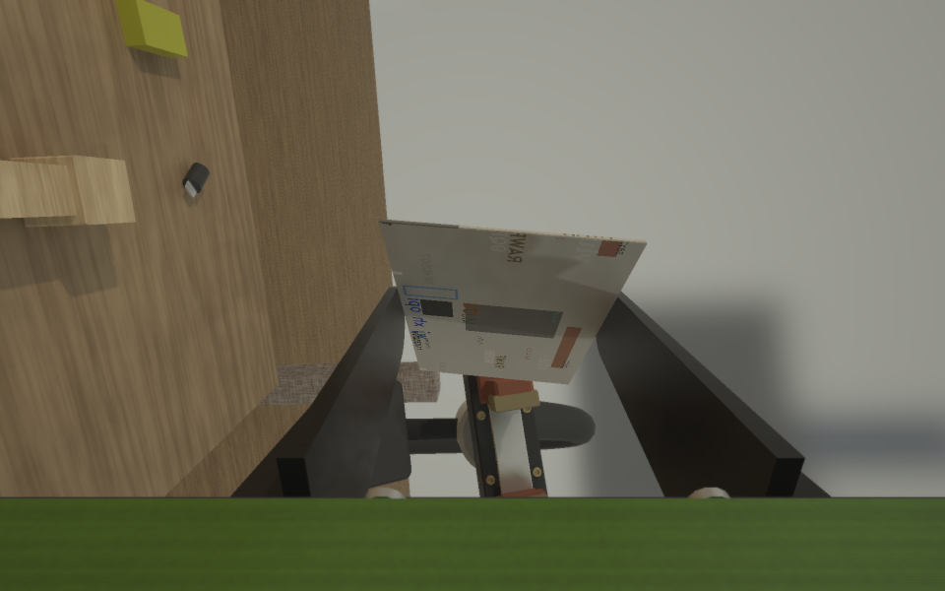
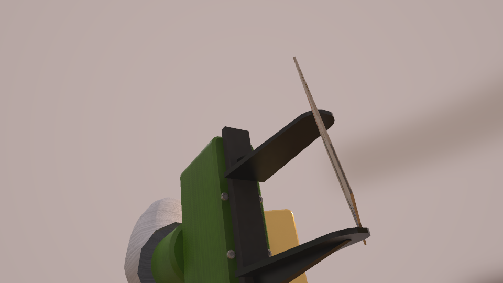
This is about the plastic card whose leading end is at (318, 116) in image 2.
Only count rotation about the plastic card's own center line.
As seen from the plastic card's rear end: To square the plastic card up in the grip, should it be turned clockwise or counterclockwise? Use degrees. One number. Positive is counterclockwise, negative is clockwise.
6
